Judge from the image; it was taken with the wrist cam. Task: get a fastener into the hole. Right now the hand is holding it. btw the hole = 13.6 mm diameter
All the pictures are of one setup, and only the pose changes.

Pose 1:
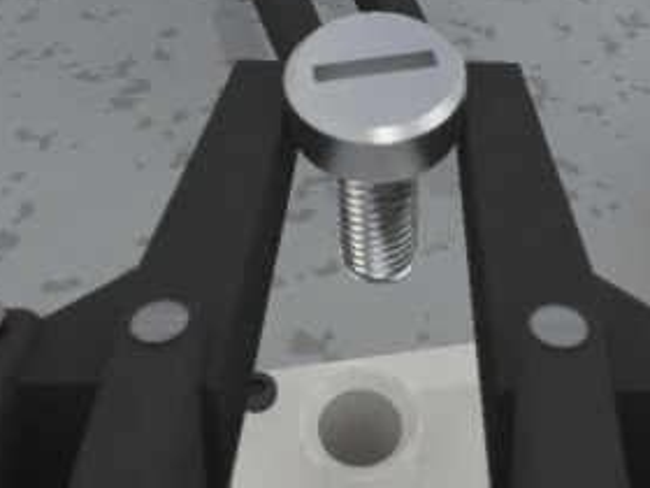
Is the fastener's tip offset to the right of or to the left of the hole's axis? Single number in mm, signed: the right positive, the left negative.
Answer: 2

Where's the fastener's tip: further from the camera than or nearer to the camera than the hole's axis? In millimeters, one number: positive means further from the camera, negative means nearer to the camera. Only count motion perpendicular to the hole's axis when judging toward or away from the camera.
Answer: 5

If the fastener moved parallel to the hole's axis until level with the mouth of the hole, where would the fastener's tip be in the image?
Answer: (371,391)

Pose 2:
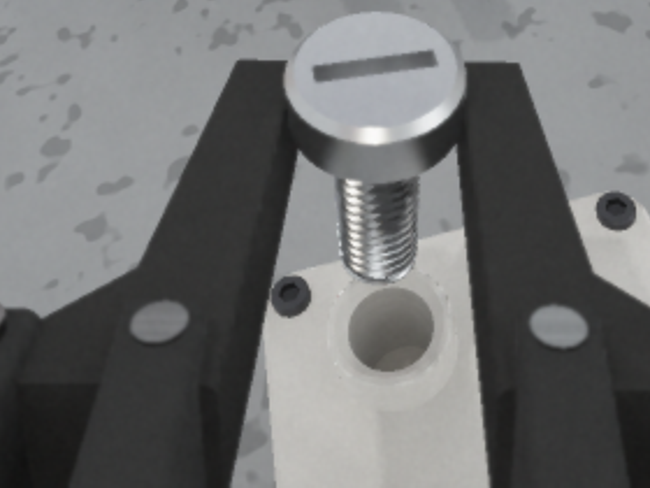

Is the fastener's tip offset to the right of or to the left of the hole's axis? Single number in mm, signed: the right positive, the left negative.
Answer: 1

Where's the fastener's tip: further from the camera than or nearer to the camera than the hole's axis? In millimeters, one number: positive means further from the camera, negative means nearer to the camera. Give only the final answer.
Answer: 4

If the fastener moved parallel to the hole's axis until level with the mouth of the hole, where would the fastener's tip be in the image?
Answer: (390,294)

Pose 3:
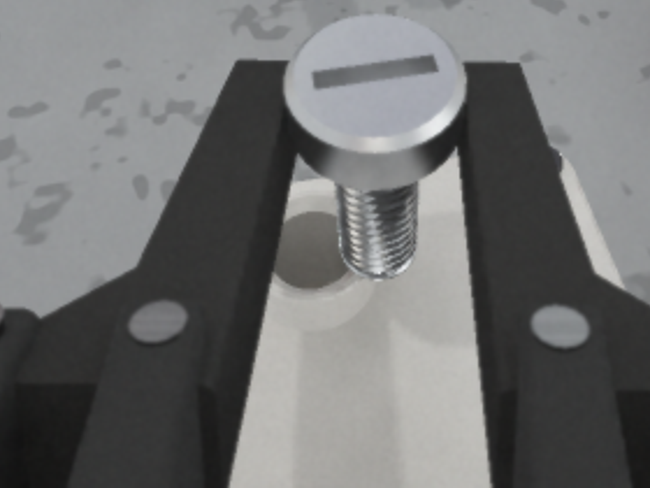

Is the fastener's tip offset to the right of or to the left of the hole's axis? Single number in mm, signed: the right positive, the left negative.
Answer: 10

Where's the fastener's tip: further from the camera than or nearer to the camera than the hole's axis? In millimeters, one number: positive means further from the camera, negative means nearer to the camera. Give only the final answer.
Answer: -2

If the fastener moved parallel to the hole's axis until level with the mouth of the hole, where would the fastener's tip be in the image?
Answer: (378,247)

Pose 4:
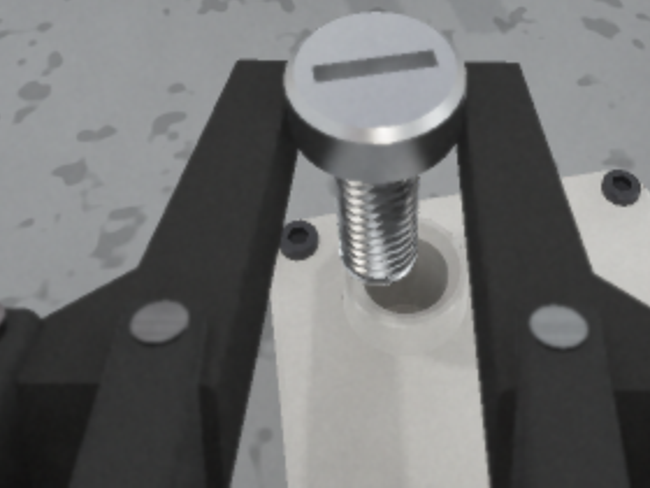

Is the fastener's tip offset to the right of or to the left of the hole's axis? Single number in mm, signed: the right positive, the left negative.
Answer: -4

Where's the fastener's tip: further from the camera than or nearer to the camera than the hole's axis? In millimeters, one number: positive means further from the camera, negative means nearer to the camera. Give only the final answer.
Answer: -1

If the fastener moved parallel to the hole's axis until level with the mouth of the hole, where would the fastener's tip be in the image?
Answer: (378,275)
